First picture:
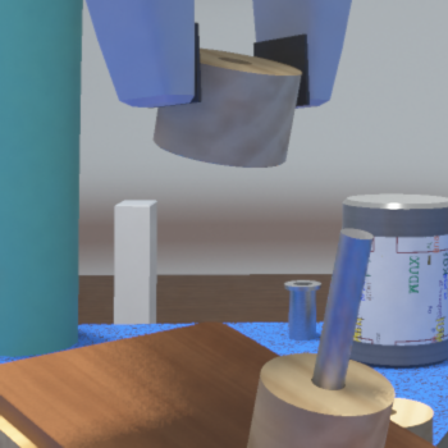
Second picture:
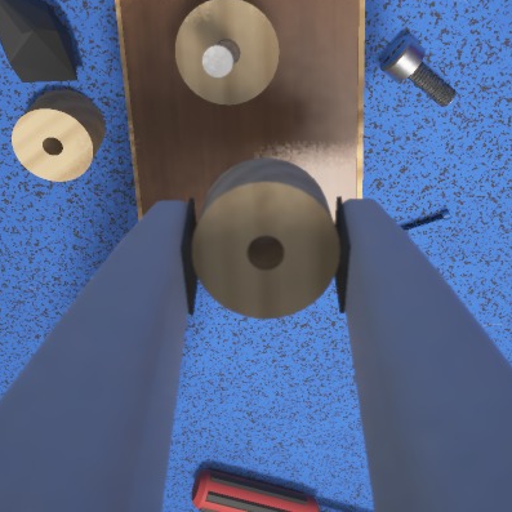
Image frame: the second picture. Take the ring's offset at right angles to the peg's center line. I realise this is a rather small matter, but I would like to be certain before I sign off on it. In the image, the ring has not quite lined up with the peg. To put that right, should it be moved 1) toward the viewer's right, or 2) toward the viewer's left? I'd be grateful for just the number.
2

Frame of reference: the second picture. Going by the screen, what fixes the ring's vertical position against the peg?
Bring it higher
